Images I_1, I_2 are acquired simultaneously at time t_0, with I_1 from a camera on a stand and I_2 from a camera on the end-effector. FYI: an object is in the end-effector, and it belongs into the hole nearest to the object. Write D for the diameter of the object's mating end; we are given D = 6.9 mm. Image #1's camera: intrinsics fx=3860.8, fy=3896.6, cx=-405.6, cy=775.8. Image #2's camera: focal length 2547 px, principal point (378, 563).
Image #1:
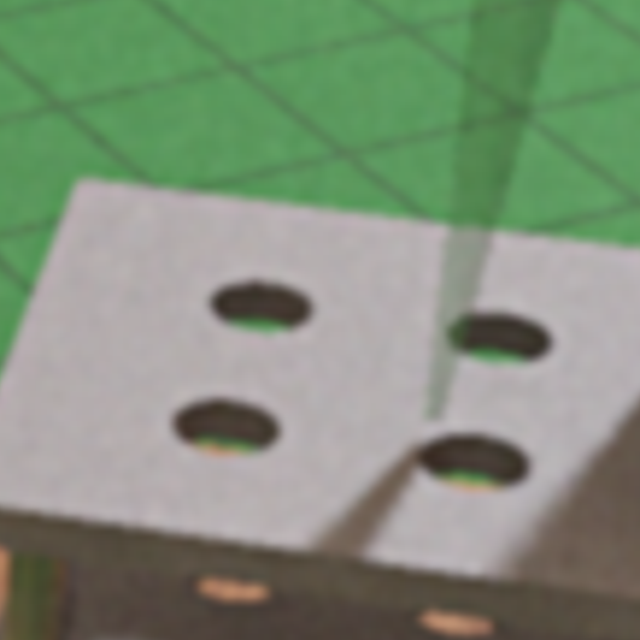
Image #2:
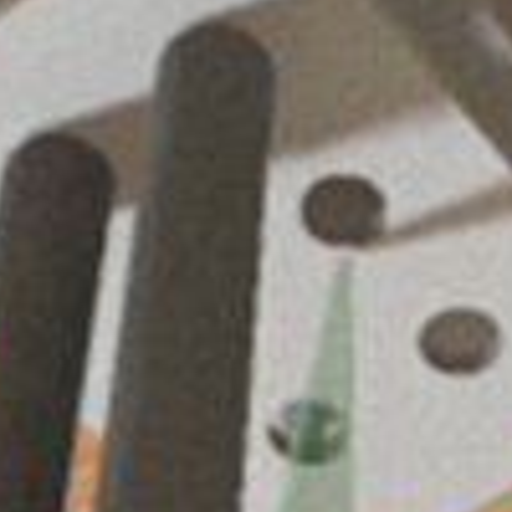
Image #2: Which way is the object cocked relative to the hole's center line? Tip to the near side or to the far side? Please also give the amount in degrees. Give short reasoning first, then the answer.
If it were straight, the object would be seen about 34° from end-on
It's seen about 33° from end-on
Its tail end leans 34 - 33 = 1° to the near side, so its tip points to the far side
=> Far side, 1°

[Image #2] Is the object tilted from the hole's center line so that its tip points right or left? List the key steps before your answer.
Tip at (345, 262)
30 mm back along its center line: (320, 471)
If it were straight, that would be at (338, 480)
The difference has a component of 18.2 px left
At about 12.82 px/mm, that's 18.2 / 12.82 = 1.4 mm
Its tail end leans asin(1.4 / 30) = 3° that way, so its tip points right
=> Right

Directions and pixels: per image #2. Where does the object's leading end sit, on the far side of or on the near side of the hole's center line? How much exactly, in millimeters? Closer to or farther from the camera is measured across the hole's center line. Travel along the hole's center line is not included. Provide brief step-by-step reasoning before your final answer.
Image #2: tip at (345, 262), hole at (343, 211)
Image #1: tip at (433, 416), hole at (475, 461)
Let g be the gap along the axis, d the offset away from image #2's camera, and s the offset to the right in image #2
s ≈ 0.3 mm
In image #2 it looks 4.4 mm out along the axis: 0.55 g + 0.84 d = 4.4
In image #1 it looks 2.8 mm out along the axis: 0.85 g + 0.34 d - 0.4 s = 2.8
Solving: g = 1.8 mm, d = 4.0 mm
=> Far side, 4.0 mm
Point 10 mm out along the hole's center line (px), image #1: (493, 335)
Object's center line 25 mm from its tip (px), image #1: (498, 88)
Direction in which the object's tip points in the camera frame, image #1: [-0.04, 0.80, 0.59]
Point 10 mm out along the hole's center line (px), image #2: (341, 277)
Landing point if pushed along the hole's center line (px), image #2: (345, 251)
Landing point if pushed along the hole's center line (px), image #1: (430, 437)

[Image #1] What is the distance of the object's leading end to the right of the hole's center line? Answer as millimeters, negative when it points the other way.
-3.3

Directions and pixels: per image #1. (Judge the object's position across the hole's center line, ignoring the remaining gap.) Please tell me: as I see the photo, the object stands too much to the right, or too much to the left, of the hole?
Too much to the left
